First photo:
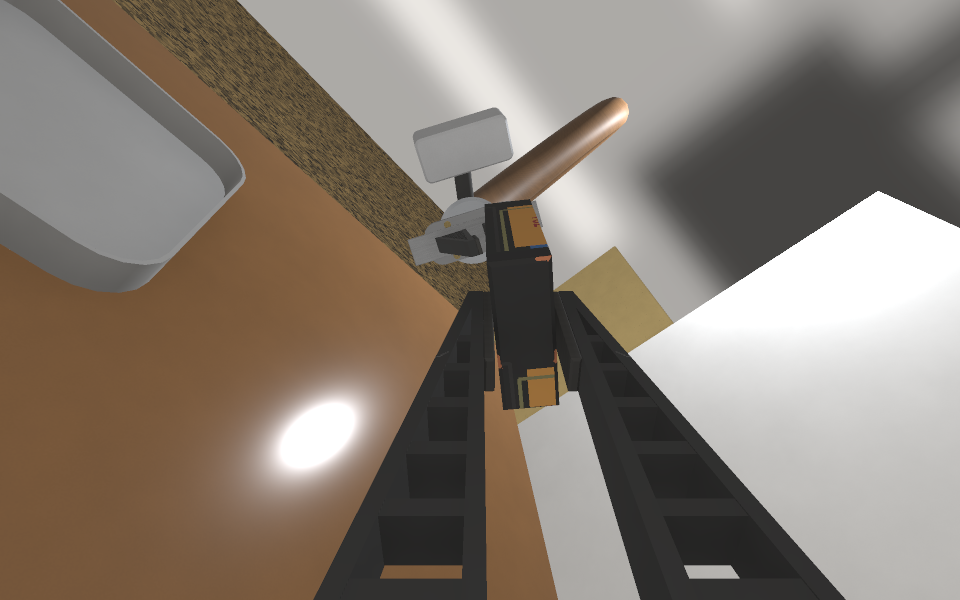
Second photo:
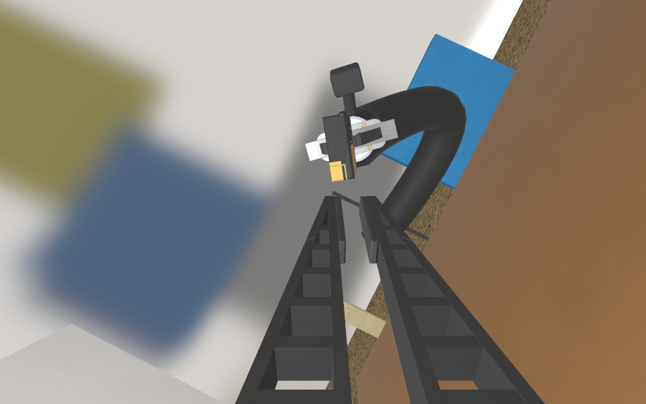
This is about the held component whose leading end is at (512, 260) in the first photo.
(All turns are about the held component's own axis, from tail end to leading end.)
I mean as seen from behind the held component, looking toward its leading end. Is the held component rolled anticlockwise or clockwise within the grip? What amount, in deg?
Anticlockwise, 6°
